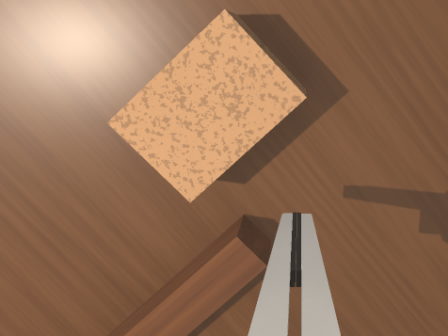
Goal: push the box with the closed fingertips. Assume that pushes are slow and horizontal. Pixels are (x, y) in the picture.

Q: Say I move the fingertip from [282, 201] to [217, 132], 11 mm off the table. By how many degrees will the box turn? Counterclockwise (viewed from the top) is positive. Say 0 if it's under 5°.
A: -19
